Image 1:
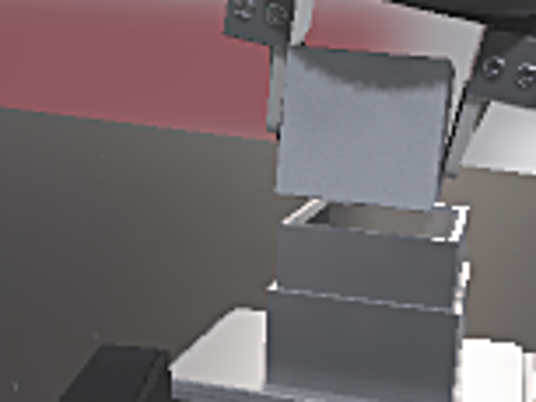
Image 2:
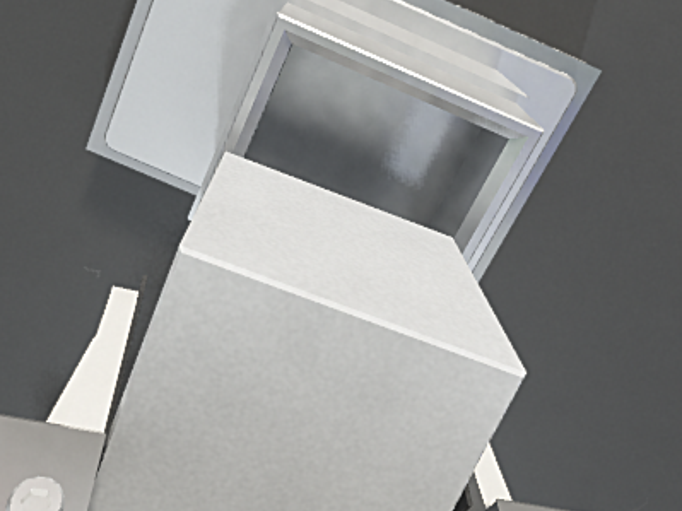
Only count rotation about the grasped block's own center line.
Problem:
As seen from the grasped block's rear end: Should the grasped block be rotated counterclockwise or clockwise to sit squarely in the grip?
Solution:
counterclockwise
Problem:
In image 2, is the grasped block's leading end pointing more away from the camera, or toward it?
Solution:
away
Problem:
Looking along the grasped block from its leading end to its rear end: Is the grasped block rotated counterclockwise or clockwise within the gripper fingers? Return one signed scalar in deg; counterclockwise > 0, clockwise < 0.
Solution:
3.7
